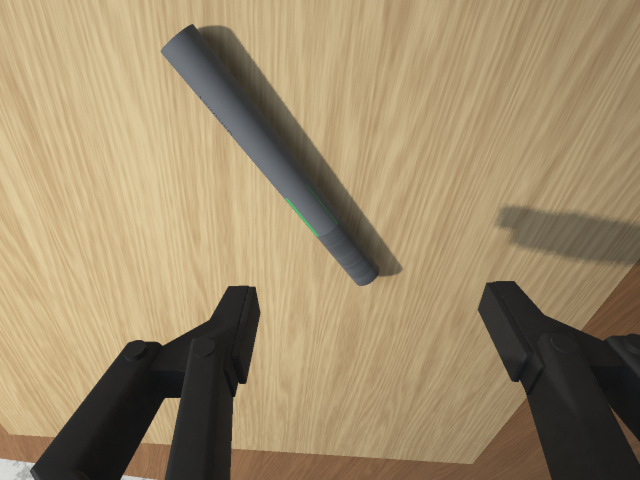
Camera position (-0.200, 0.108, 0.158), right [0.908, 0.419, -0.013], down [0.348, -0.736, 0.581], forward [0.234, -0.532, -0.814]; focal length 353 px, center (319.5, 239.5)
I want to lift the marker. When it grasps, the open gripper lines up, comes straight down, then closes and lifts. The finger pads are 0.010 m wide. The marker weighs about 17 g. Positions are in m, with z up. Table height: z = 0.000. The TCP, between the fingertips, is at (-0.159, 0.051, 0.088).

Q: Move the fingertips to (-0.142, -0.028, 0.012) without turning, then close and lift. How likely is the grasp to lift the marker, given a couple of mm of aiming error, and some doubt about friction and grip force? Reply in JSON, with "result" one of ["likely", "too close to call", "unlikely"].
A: {"result": "unlikely"}
